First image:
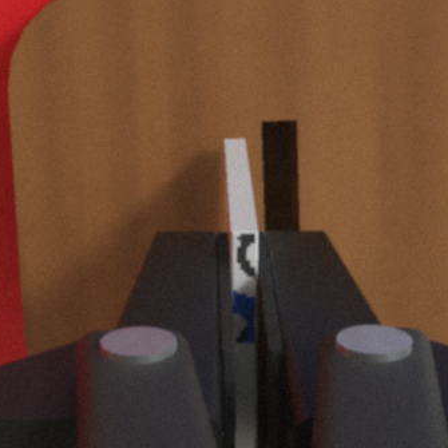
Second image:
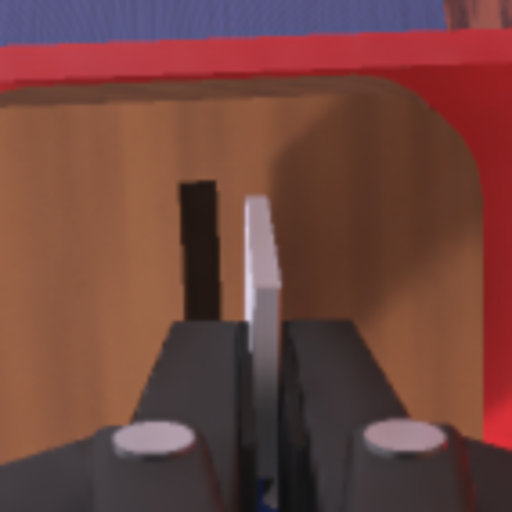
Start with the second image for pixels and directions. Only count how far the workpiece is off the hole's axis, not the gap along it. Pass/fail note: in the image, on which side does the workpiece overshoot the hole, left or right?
Right
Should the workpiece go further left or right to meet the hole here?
left
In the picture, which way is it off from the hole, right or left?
right
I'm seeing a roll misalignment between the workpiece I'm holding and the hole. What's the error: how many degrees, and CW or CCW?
2° CW
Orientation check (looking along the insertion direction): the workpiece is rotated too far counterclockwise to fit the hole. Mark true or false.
False
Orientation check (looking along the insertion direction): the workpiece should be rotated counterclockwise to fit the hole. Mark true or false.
True
